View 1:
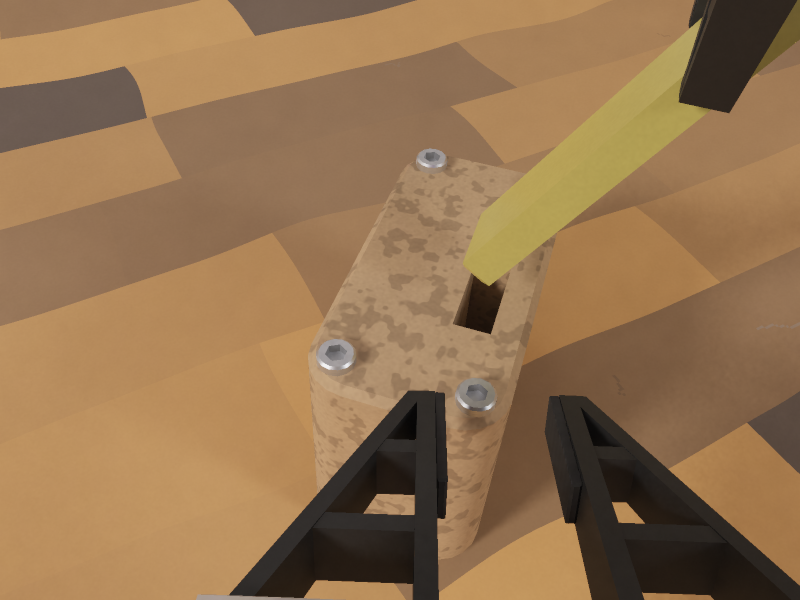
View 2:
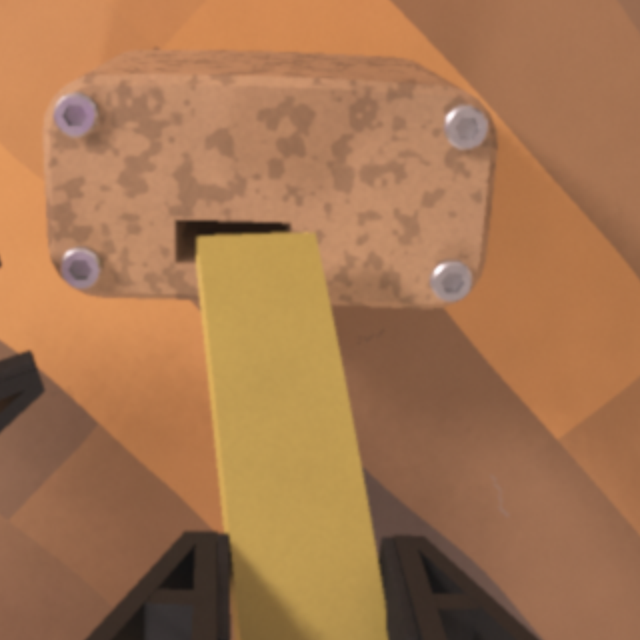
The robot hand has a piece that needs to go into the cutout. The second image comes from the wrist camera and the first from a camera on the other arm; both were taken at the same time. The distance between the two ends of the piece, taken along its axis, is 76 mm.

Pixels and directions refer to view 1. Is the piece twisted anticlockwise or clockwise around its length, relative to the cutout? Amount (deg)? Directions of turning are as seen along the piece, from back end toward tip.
clockwise, 1.1 degrees
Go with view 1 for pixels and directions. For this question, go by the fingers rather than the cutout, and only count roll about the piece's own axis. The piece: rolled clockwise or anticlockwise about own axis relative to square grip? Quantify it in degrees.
clockwise, 1.4 degrees
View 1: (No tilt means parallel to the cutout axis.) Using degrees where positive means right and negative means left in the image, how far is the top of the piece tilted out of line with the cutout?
33.8°
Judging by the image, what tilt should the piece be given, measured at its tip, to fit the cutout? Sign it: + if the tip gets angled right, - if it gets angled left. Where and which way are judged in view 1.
33.8°
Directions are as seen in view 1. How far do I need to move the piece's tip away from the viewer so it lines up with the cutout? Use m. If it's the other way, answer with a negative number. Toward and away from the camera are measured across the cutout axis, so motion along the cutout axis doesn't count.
-0.0034
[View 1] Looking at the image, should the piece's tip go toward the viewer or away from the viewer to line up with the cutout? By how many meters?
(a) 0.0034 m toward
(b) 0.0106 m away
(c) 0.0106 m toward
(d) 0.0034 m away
a
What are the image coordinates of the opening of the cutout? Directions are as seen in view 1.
(483, 294)
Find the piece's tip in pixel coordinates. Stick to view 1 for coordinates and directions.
(481, 251)
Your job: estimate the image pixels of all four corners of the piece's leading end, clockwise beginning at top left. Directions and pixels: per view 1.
(480, 222), (497, 237), (482, 282), (464, 266)
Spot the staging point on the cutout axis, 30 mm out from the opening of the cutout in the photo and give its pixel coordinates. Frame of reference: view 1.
(509, 155)
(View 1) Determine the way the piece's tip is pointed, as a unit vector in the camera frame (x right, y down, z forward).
[-0.60, 0.52, 0.61]
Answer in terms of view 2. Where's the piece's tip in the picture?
(254, 243)
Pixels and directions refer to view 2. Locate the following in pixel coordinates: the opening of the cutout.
(232, 242)
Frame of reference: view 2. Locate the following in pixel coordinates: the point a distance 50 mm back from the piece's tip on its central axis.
(304, 588)
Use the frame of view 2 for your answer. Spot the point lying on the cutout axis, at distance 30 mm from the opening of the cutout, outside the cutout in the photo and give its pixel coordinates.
(224, 314)
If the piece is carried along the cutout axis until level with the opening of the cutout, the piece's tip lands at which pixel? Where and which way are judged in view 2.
(254, 230)
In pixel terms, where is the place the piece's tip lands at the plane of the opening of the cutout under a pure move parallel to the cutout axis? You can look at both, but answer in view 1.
(476, 279)
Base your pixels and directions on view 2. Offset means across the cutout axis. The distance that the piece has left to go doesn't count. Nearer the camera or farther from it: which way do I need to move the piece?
Farther from it.
